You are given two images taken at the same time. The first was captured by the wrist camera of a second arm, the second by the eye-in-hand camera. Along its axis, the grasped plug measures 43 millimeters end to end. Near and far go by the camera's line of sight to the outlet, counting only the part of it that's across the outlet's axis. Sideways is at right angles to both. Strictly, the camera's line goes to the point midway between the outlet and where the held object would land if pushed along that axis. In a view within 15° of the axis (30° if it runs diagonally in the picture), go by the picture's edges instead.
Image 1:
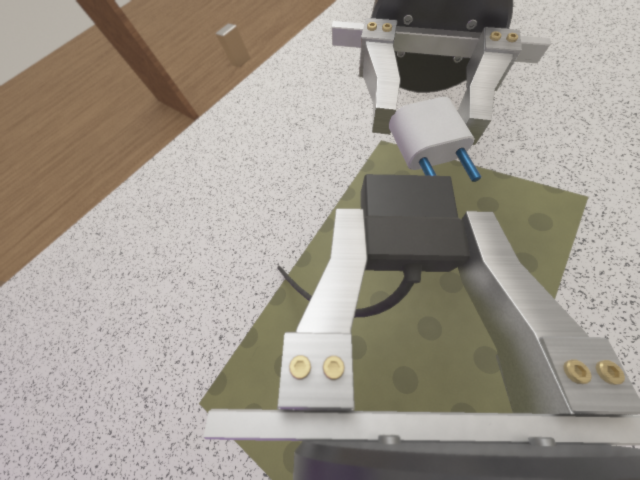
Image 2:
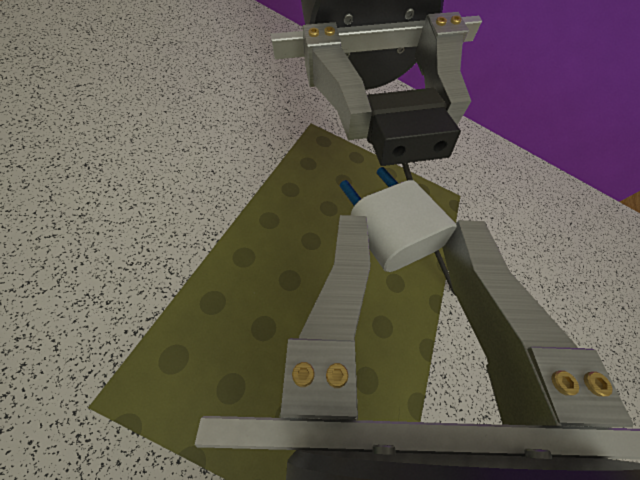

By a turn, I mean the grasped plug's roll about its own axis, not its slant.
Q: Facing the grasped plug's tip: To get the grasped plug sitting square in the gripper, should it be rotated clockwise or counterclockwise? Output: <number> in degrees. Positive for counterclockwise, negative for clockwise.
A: 3
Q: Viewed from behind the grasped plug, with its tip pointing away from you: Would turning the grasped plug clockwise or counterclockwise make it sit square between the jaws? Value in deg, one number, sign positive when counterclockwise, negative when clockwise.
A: -3
